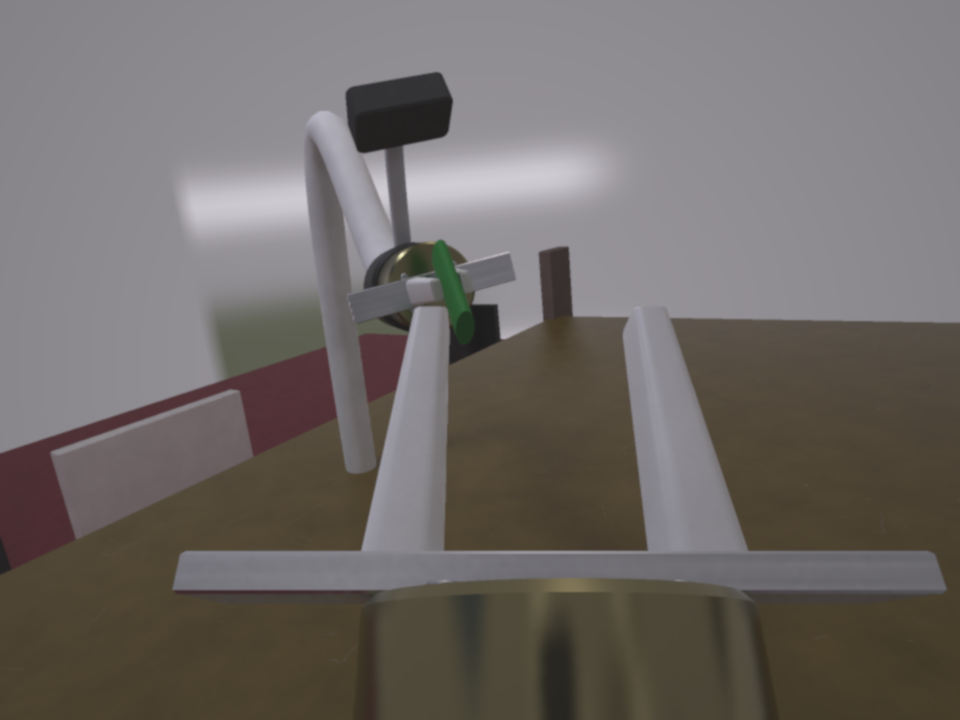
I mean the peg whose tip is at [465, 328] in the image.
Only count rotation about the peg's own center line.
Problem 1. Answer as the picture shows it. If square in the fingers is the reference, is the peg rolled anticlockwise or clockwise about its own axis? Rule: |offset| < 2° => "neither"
neither
